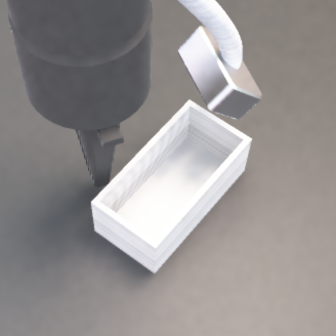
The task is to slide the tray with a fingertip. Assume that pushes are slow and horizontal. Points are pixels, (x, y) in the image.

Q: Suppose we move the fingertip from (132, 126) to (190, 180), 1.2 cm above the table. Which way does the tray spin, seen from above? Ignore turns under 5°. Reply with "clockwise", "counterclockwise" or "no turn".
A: clockwise
